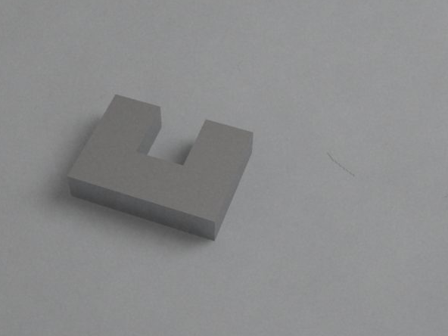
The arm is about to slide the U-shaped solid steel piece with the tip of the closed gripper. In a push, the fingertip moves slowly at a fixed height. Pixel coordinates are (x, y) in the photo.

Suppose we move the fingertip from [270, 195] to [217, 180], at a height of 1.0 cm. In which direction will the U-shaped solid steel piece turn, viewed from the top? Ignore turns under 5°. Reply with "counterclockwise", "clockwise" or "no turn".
no turn
